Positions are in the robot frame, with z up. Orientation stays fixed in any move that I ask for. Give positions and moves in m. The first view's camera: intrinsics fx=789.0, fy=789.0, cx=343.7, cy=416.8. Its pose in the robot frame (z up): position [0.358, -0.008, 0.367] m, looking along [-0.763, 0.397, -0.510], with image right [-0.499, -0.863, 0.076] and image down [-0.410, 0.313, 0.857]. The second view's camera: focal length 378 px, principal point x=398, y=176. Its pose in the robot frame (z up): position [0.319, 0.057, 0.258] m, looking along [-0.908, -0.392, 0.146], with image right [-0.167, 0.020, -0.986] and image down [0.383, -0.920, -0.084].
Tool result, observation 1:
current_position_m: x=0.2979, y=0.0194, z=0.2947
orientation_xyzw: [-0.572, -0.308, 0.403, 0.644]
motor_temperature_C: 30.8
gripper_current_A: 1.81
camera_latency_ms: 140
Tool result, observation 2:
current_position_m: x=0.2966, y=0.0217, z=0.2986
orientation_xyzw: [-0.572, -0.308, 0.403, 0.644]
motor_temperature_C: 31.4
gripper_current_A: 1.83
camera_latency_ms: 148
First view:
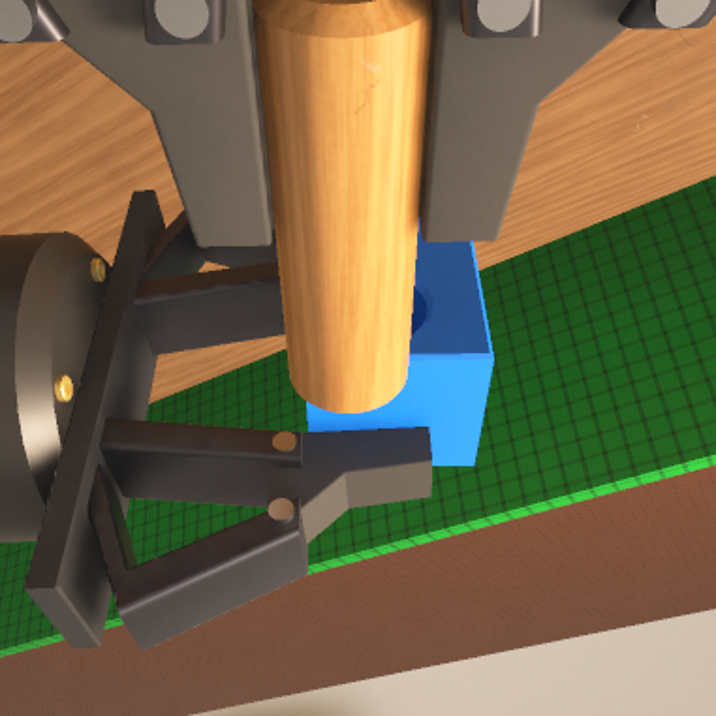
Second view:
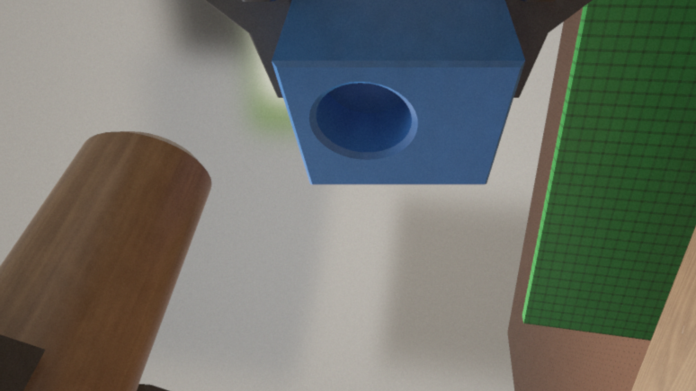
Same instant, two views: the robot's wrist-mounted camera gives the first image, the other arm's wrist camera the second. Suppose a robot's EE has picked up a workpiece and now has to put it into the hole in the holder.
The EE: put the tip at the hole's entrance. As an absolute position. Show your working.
Now at x=0.2966, y=0.0217, z=0.2986
Move by x=-0.0197, y=0.0023, z=-0.0279
x: 0.2966 - 0.0197 = 0.2769
y: 0.0217 + 0.0023 = 0.0240
z: 0.2986 - 0.0279 = 0.2707
So: x=0.2769, y=0.0240, z=0.2707
